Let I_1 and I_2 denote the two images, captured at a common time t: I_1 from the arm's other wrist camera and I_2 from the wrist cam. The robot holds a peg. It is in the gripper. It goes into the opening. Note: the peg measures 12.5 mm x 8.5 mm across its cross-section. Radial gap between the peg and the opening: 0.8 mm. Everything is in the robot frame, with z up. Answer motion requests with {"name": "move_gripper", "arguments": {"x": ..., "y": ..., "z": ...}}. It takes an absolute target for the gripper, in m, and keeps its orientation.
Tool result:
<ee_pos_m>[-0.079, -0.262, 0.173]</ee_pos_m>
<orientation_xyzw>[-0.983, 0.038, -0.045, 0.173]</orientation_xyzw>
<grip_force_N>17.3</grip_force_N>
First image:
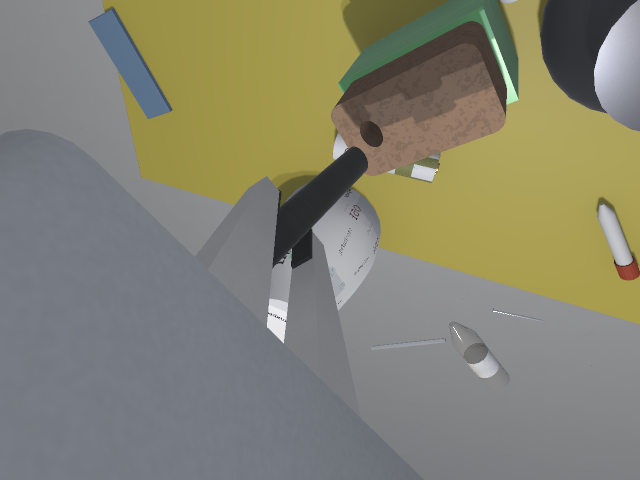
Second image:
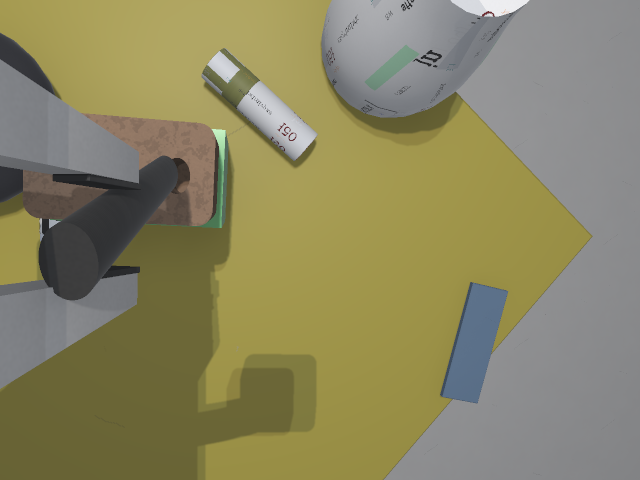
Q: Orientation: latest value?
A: [-0.983, 0.038, -0.045, 0.173]
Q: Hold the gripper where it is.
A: {"name": "move_gripper", "arguments": {"x": -0.079, "y": -0.262, "z": 0.173}}
